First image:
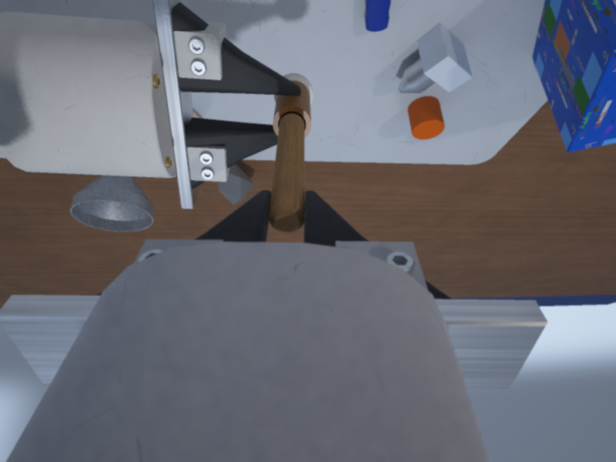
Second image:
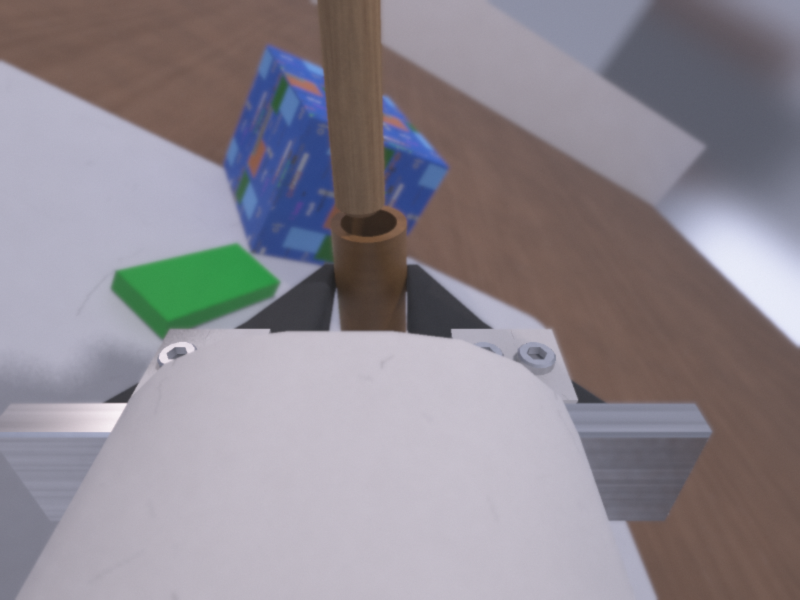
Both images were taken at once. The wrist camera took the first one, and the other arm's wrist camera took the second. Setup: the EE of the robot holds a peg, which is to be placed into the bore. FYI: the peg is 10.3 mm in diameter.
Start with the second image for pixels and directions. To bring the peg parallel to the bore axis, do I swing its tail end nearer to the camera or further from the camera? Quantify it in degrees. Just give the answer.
0°
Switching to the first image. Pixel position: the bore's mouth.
(292, 124)
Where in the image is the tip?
(292, 124)
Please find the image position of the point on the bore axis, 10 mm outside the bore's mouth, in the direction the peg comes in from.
(291, 134)
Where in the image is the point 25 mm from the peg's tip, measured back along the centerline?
(290, 151)
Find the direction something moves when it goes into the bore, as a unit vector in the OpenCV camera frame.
[-0.01, -0.61, 0.80]
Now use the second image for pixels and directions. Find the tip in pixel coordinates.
(360, 209)
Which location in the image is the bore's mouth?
(368, 222)
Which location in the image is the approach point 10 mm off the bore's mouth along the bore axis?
(366, 178)
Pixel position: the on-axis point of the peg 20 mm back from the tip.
(355, 112)
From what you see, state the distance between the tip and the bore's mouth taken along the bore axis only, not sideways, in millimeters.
3.0
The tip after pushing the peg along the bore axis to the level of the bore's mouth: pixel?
(361, 222)
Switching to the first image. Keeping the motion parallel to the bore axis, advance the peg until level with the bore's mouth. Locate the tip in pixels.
(292, 121)
